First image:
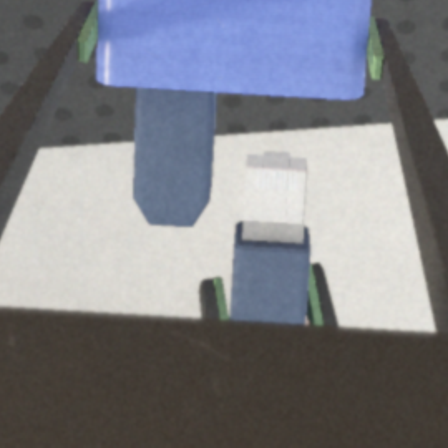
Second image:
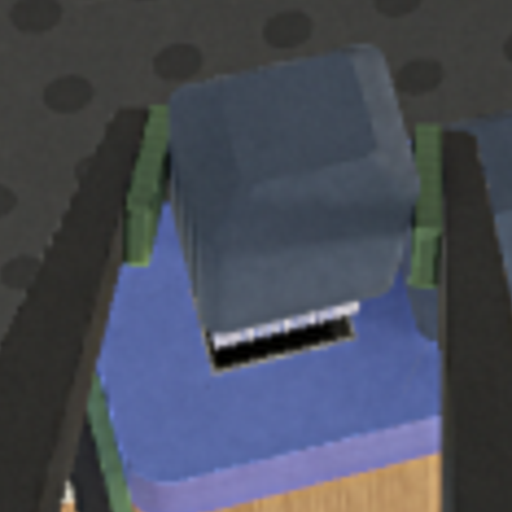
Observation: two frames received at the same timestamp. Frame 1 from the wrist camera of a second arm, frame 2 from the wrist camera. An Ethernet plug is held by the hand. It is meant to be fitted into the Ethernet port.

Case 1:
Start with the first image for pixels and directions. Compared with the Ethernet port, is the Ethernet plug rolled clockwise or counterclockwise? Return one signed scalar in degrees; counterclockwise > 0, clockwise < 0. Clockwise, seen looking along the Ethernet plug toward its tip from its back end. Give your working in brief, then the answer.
Across its tip, its midline runs from (246, 160) to (307, 163)
Matched to the Ethernet port, that would run from (246, 160) to (307, 163)
So it's rolled about 0°
=> 0
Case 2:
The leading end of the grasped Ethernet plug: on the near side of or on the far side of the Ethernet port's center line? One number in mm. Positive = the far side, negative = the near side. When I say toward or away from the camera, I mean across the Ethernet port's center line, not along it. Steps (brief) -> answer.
The first image: tip at (277, 162), Ethernet port at (278, 74)
The second image: tip at (275, 290), Ethernet port at (273, 314)
Let g be the gap along the axis, d the offset away from the first image's camera, and s the offset to the right in the first image
s ≈ 0.9 mm
In the first image it looks 16.5 mm out along the axis: 0.95 g - 0.31 d = 16.5
In the second image it looks 1.9 mm out along the axis: 0.23 g + 0.89 d - 0.39 s = 1.9
Solving: g = 16.8 mm, d = -1.8 mm
=> -1.8
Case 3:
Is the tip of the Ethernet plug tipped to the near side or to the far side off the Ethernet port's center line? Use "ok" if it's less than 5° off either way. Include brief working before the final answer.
Tip at (277, 162)
30 mm back along its center line: (267, 304)
If it were straight, that would be at (267, 304)
The difference has a component of 0.0 px to the far side
At about 2.69 px/mm, that's 0.0 / 2.69 = 0.0 mm
Its back end leans asin(0.0 / 30) = 0° that way
=> ok
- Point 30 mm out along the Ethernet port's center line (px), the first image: (268, 221)
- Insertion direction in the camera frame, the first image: [0.06, -0.98, -0.21]
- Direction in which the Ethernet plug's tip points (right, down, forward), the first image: [0.06, -0.98, -0.21]
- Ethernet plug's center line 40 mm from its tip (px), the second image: (294, 143)
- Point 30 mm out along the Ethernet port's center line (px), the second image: (285, 221)
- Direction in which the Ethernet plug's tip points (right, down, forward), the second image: [-0.02, 0.33, 0.94]
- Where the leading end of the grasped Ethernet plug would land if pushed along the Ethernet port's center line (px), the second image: (269, 338)
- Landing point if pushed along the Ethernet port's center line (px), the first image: (282, 78)
